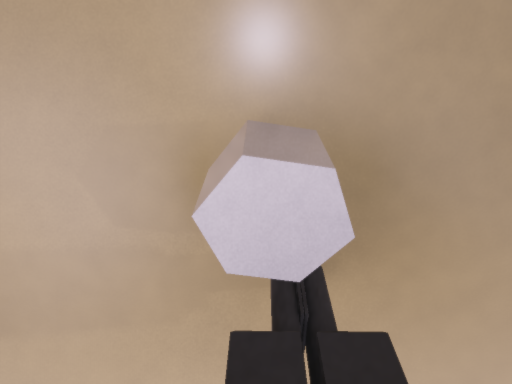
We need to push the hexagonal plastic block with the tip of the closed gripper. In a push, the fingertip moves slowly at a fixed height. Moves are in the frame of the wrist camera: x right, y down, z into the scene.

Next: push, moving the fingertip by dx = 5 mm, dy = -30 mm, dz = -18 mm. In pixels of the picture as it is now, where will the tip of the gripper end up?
(321, 192)

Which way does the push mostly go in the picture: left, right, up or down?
up

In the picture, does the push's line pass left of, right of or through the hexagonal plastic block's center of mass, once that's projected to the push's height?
Right of it

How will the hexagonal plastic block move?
It slides, and turns counterclockwise by about 45° (seen from above).

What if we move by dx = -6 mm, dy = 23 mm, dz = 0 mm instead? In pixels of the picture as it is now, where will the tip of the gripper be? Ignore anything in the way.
(277, 343)

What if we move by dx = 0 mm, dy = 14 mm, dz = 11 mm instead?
(291, 304)
